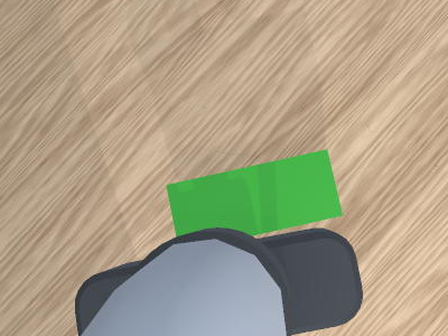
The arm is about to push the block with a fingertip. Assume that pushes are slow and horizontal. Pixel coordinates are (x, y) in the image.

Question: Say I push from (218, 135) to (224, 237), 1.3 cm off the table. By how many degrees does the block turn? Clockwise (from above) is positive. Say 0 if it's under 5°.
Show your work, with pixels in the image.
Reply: In the image, it goes mostly down.
The center of mass is at (256, 200).
The push's line passes left of the center of mass.
Pushing down, left of the center of mass, turns it counterclockwise.
Answer: -32
